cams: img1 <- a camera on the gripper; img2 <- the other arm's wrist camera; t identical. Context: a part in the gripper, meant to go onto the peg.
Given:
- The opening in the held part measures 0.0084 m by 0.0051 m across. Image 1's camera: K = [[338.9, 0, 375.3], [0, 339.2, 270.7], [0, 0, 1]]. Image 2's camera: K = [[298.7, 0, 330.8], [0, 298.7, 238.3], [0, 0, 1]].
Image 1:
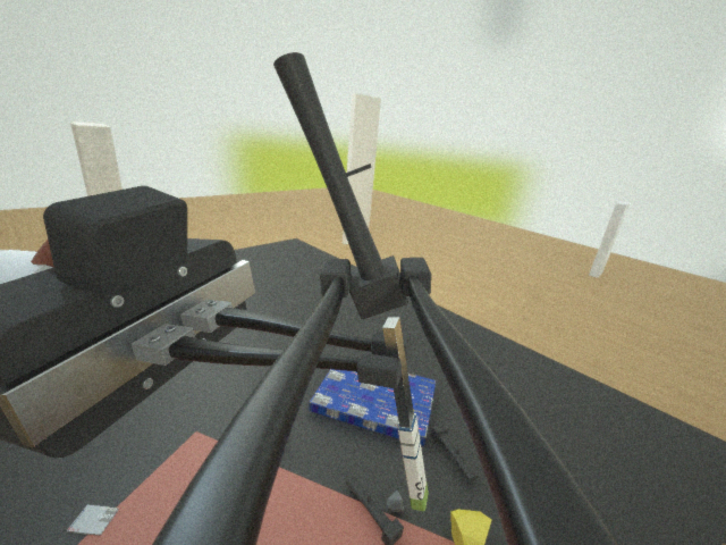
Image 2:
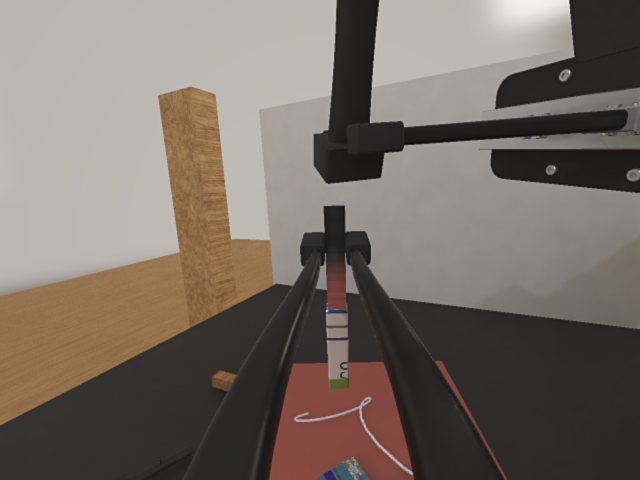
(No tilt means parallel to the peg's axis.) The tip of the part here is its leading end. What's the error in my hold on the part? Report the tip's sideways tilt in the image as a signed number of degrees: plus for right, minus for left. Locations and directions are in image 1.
11°
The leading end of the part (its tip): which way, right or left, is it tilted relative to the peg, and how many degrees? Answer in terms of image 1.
Right, 11°
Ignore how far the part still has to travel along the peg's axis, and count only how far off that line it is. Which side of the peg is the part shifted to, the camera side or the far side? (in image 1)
The camera side, 4.2 mm.
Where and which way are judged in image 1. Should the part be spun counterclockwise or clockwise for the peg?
Clockwise
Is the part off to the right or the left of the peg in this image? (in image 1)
The left
